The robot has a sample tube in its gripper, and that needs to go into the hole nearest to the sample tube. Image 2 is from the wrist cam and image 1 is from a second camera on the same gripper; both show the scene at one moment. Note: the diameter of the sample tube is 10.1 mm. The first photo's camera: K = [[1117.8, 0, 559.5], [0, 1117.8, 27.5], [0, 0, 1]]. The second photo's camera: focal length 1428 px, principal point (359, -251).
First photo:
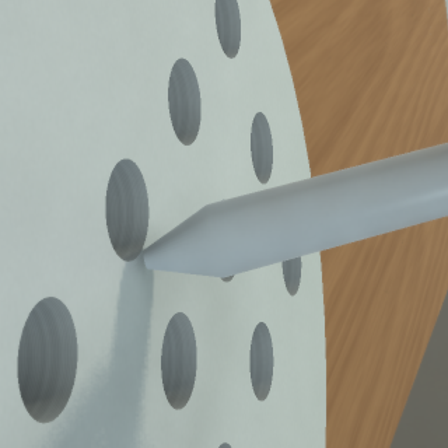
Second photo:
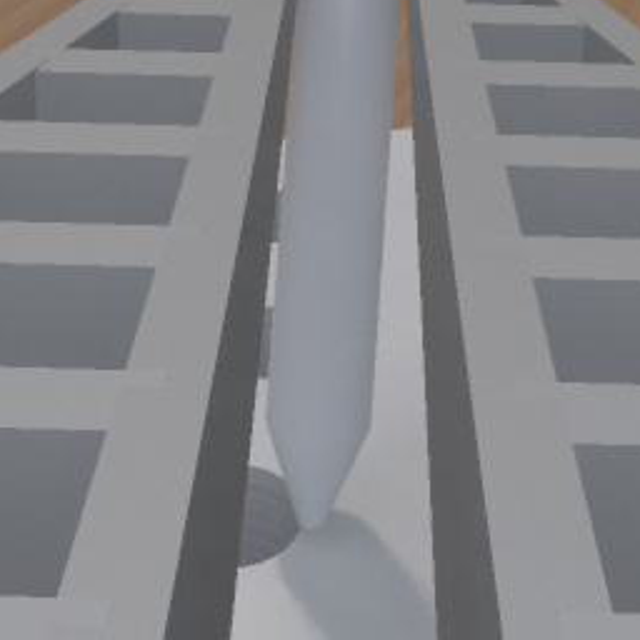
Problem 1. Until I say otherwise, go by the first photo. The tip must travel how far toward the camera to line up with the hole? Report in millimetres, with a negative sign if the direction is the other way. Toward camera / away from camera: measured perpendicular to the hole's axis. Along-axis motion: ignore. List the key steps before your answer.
The first photo: tip at (145, 259), hole at (128, 209)
The second photo: tip at (310, 522), hole at (233, 514)
Let g be the gap along the axis, d the offset away from the first photo's camera, and s the offset downward in the first photo
s ≈ 6.7 mm
In the first photo it looks 1.9 mm out along the axis: 0.92 g + 0.4 d - 0.01 s = 1.9
In the second photo it looks 7.3 mm across the axis (right is positive): 0.7 d + 0.71 s = 7.3
Solving: g = 0.6 mm, d = 3.6 mm
So: 3.6
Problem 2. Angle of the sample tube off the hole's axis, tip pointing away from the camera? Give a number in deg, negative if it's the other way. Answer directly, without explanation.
-17
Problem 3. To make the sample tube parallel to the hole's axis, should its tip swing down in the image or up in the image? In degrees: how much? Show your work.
Tip at (145, 259)
30 mm back along its center line: (367, 200)
If it were straight, that would be at (368, 240)
The difference has a component of 39.9 px up in the image
At about 7.43 px/mm, that's 39.9 / 7.43 = 5.4 mm
Its tail end leans asin(5.4 / 30) = 10° that way, so its tip points down in the image
So: Up, 10 deg
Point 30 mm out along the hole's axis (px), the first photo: (355, 190)
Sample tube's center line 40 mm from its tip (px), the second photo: (341, 90)
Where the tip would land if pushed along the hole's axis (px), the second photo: (310, 528)
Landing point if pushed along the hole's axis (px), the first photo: (140, 260)
